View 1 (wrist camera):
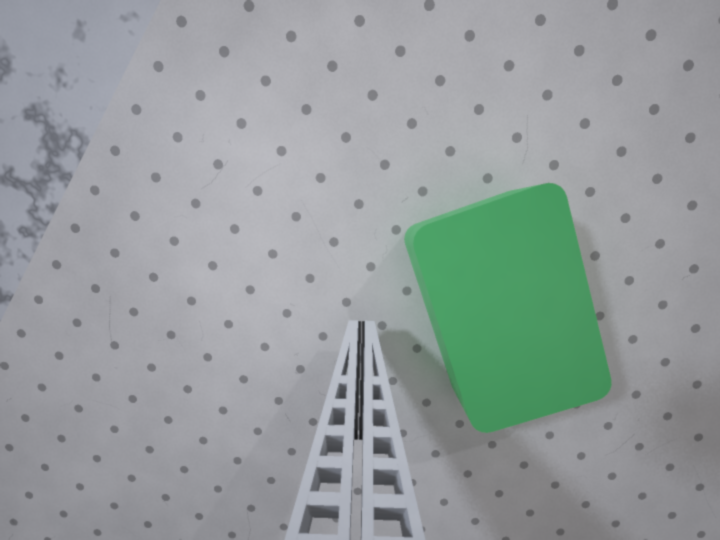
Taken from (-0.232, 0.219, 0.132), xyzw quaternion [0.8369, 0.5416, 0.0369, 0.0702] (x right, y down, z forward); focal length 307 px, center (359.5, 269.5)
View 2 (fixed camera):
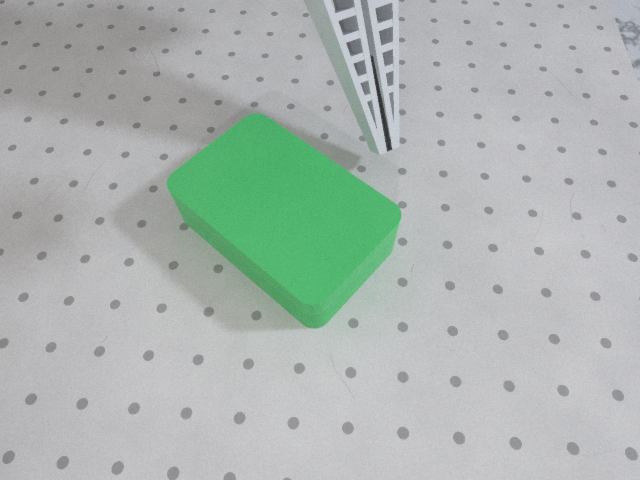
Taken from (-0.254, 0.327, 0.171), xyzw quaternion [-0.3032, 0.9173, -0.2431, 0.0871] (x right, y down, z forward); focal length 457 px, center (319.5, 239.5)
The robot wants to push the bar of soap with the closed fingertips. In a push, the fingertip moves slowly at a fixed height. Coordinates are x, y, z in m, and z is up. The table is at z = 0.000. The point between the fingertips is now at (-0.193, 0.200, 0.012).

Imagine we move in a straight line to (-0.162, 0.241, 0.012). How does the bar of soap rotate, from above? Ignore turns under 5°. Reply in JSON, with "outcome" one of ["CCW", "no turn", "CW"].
{"outcome": "CCW"}
